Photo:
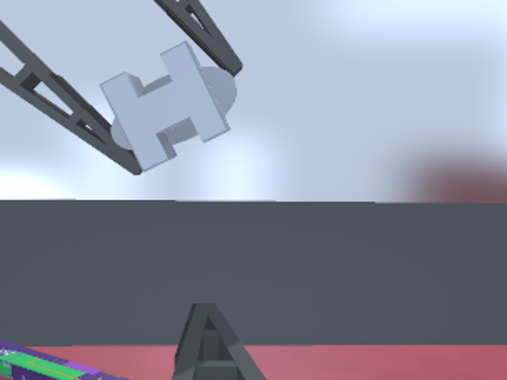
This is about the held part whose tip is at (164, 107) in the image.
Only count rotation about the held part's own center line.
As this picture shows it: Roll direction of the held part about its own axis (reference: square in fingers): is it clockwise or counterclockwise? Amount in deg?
clockwise, 20 deg
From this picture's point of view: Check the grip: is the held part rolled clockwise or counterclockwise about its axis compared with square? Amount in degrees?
clockwise, 20 deg
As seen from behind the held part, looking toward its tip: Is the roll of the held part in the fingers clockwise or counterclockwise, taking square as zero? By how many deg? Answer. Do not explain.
counterclockwise, 20 deg
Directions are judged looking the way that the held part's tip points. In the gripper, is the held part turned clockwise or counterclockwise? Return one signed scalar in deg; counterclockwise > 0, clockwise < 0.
20
